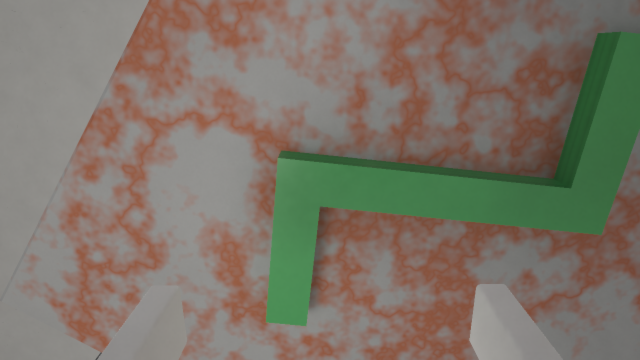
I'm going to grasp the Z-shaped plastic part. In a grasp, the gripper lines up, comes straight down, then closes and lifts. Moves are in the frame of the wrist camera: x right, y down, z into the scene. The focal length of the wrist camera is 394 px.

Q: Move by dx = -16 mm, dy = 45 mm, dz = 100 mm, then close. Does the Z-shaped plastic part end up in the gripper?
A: No.

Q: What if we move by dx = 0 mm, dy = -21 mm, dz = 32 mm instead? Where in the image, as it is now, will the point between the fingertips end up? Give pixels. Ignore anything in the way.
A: [325, 228]

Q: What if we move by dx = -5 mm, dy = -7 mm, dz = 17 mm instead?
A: [310, 273]

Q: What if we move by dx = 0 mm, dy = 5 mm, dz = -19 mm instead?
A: [328, 359]
